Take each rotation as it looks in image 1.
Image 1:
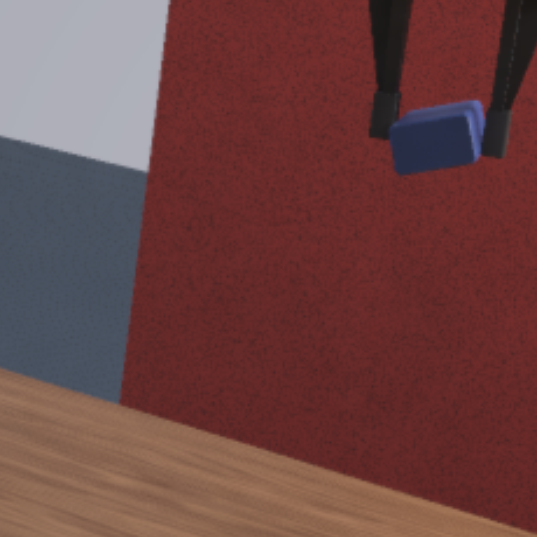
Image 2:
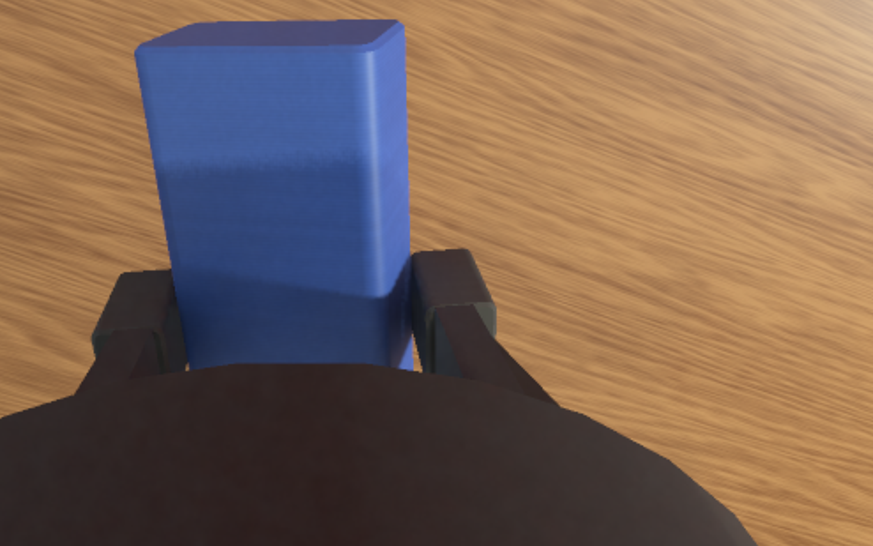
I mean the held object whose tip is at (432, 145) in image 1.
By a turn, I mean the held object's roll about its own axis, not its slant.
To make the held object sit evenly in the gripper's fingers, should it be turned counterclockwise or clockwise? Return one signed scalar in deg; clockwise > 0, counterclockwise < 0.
19

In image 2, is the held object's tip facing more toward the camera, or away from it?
Away
